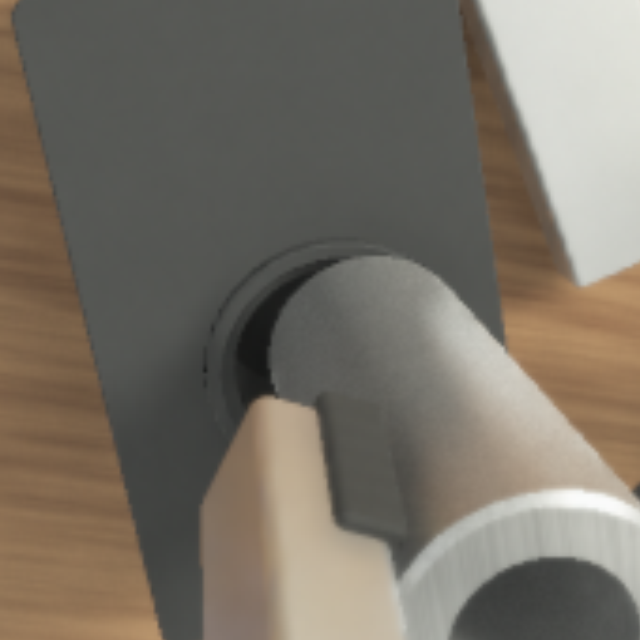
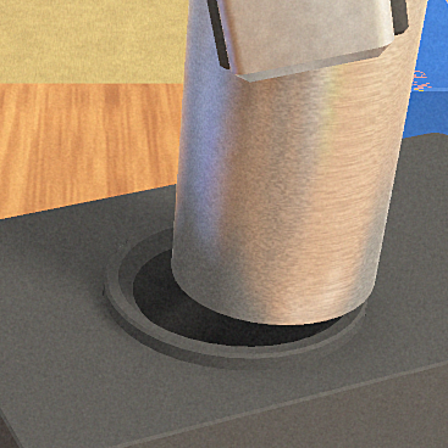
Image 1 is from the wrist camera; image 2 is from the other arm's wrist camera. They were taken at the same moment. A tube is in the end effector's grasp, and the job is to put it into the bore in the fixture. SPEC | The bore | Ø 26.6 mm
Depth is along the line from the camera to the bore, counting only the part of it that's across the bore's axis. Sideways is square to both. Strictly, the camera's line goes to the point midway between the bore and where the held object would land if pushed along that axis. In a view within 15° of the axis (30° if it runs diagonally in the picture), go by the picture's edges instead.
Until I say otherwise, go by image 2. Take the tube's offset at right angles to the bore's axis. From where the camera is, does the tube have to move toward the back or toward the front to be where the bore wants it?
back

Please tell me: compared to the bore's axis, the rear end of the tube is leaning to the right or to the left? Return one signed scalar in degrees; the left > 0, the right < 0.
0.4
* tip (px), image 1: x=369, y=352
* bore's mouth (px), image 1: x=337, y=369
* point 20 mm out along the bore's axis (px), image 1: x=377, y=445
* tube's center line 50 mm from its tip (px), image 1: x=520, y=605
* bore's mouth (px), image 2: x=234, y=279
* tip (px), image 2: x=271, y=268
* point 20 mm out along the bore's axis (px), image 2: x=249, y=141
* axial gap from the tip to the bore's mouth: 3.2 mm
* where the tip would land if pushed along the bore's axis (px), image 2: x=268, y=289
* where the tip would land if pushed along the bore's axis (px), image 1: x=363, y=341
